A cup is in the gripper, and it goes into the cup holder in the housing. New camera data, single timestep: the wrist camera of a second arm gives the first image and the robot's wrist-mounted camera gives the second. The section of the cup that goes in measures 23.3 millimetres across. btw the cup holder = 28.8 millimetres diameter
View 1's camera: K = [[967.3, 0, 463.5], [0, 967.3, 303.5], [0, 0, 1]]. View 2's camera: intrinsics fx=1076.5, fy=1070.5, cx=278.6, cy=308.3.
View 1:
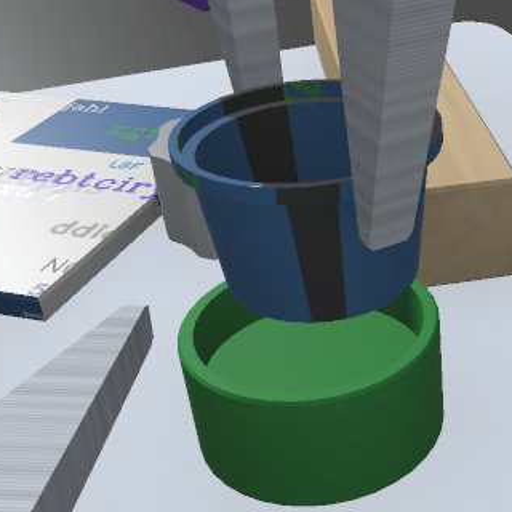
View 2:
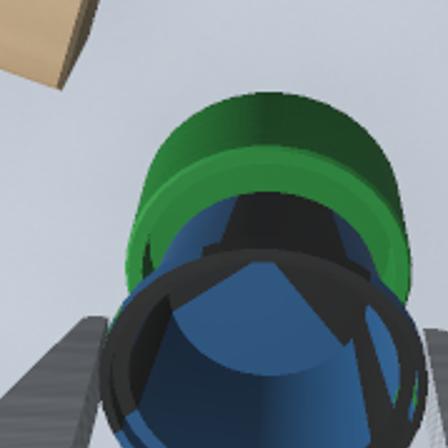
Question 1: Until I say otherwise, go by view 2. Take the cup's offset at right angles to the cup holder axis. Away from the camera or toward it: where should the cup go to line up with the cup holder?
Away from it
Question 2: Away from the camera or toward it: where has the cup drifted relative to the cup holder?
Toward it
